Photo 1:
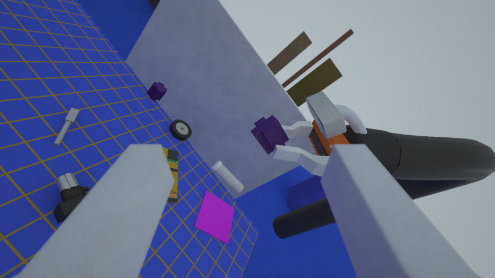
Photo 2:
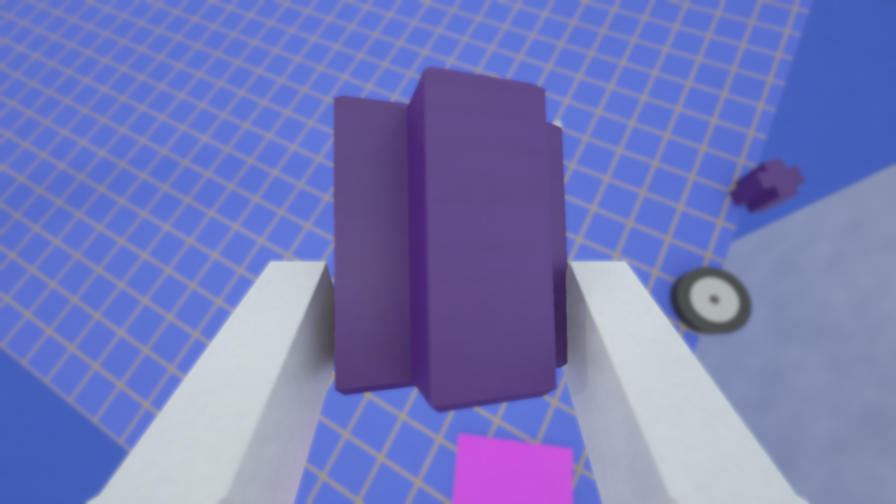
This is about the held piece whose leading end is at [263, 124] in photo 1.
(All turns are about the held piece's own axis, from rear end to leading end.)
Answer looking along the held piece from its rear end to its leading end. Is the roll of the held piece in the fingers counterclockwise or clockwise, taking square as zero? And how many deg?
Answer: clockwise, 18.2°
